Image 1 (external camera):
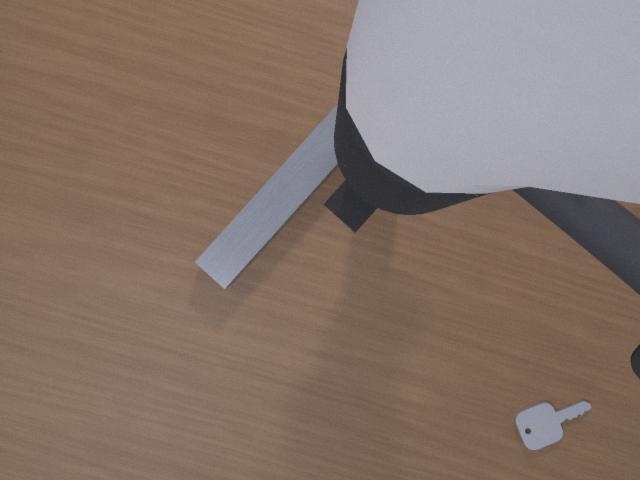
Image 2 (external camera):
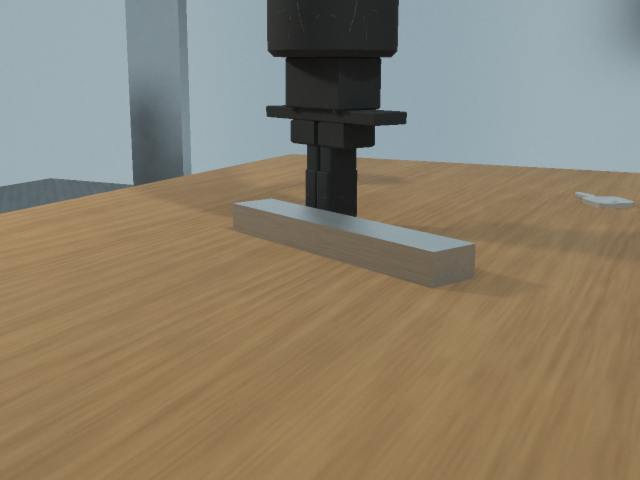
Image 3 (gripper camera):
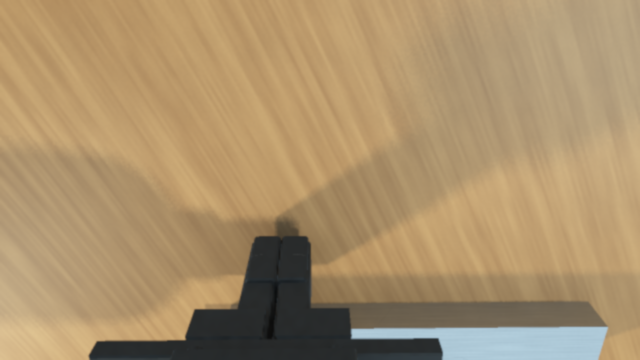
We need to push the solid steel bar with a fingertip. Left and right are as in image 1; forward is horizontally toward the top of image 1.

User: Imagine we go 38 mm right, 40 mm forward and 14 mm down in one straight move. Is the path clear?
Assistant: No.
